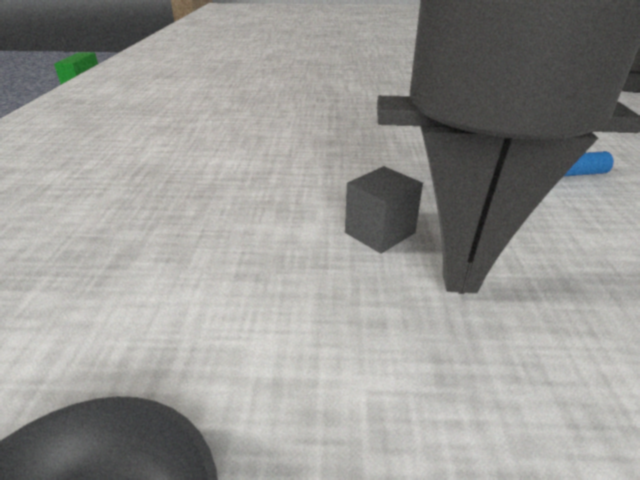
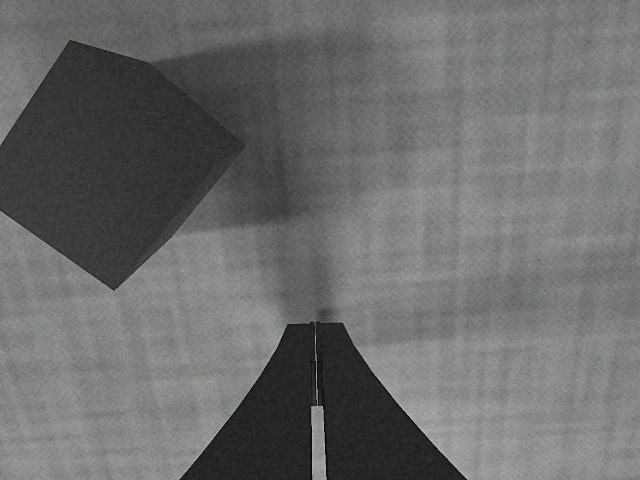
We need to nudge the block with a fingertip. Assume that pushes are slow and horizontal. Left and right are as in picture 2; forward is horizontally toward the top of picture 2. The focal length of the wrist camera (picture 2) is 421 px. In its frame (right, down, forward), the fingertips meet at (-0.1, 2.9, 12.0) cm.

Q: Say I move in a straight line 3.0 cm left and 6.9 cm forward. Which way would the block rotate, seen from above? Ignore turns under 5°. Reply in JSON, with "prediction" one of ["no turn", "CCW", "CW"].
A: {"prediction": "CCW"}

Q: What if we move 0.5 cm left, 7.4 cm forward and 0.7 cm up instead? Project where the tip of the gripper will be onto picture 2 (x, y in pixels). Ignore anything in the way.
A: (289, 57)
